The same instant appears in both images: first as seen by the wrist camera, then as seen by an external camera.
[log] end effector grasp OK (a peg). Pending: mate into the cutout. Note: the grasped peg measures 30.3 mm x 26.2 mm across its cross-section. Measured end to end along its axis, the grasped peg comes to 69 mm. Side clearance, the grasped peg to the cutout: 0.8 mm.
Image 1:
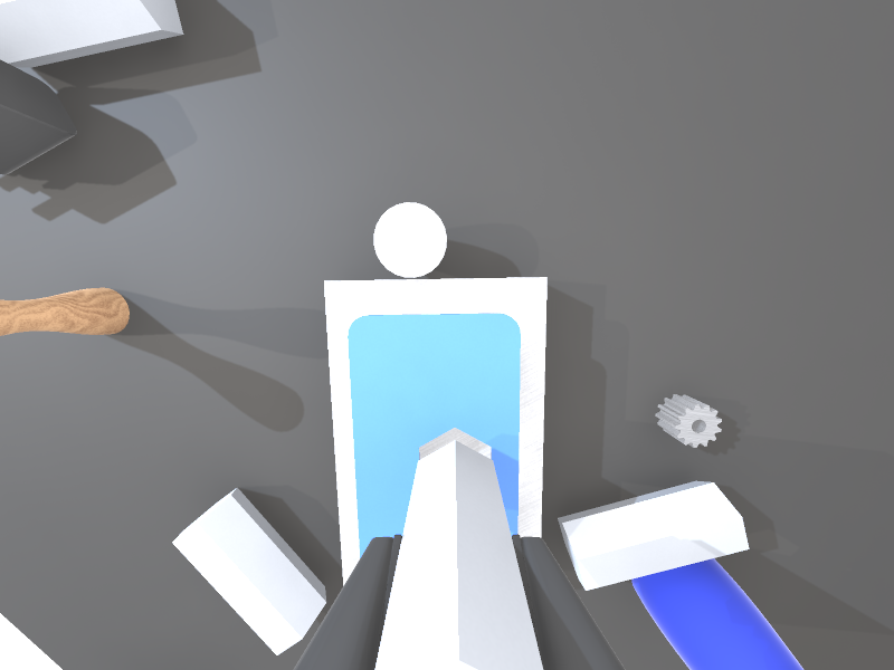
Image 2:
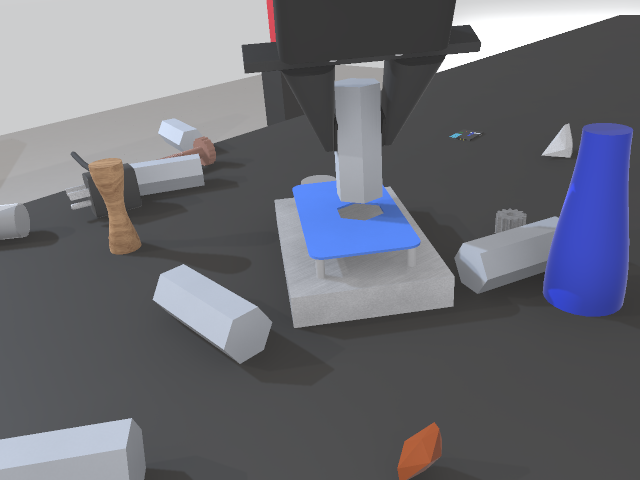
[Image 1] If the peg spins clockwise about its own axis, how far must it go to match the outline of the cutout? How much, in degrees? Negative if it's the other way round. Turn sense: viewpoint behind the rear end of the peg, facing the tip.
0
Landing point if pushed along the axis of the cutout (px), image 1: [455, 465]
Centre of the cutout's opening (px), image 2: [360, 210]
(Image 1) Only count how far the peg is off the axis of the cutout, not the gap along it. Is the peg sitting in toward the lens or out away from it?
in
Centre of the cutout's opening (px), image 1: [455, 467]
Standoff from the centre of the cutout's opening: 10.5 mm
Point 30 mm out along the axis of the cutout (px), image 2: [358, 165]
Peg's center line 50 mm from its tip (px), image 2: [356, 116]
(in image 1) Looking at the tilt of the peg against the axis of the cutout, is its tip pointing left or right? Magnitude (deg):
0°
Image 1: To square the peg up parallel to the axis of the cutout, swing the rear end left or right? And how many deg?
0°
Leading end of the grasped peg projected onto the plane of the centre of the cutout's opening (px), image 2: [360, 210]
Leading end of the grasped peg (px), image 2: [359, 194]
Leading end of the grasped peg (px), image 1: [455, 480]
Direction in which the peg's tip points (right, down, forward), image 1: [0.02, -0.13, 0.99]
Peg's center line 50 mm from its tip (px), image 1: [457, 619]
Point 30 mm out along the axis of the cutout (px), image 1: [456, 520]
